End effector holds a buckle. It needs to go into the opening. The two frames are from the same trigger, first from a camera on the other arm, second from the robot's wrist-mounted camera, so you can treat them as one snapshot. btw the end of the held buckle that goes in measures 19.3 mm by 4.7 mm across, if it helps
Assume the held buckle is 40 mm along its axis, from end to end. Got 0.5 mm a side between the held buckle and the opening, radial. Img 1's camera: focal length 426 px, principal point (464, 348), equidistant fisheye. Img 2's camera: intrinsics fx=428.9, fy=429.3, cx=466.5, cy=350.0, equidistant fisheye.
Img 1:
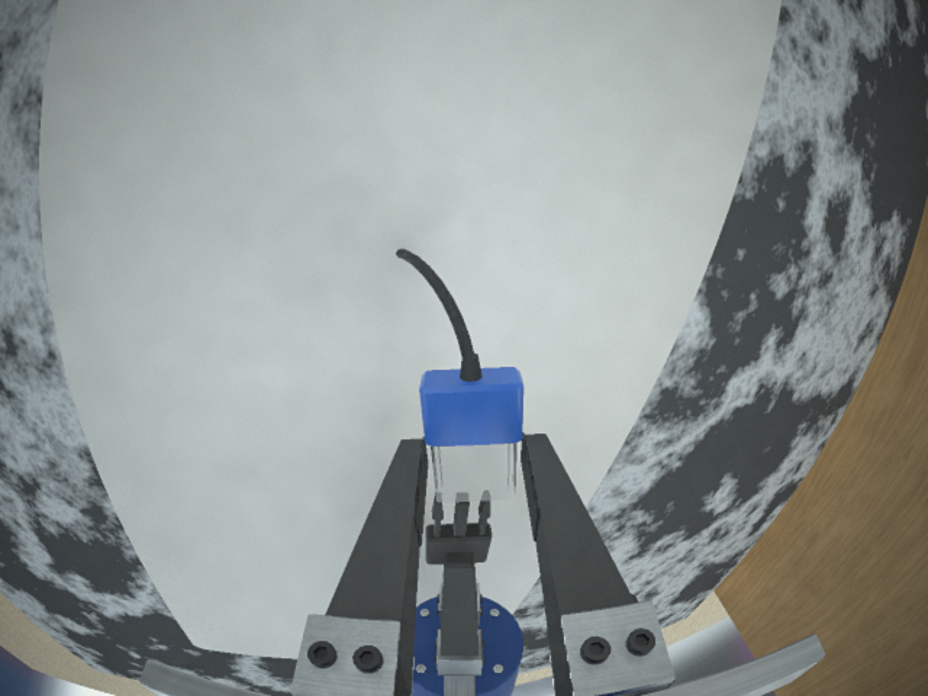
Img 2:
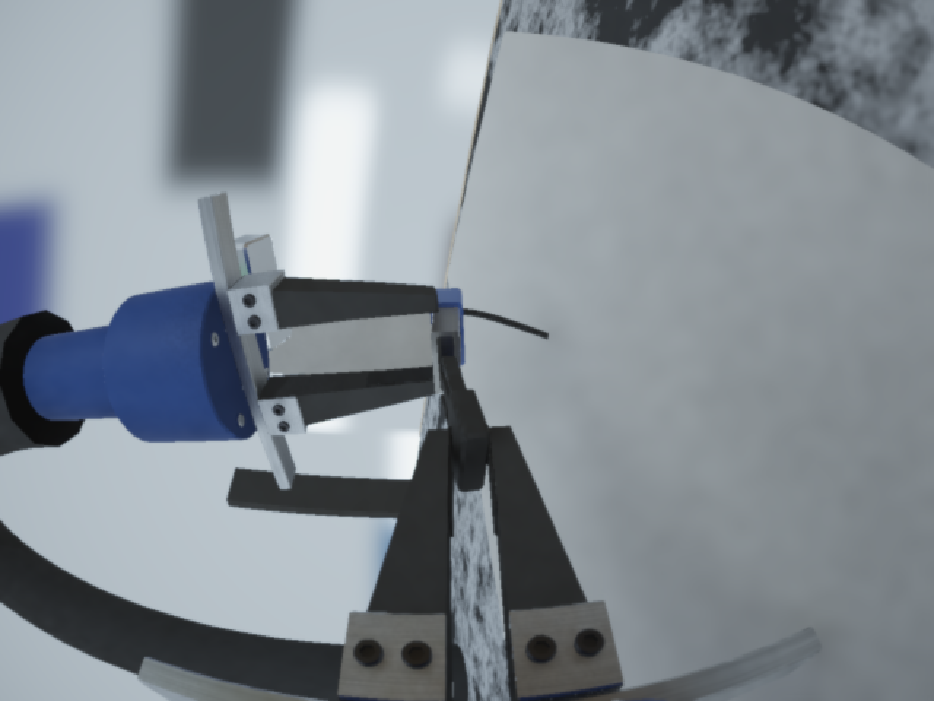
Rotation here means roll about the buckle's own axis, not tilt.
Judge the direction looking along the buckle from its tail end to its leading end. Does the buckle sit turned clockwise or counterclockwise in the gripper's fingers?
clockwise
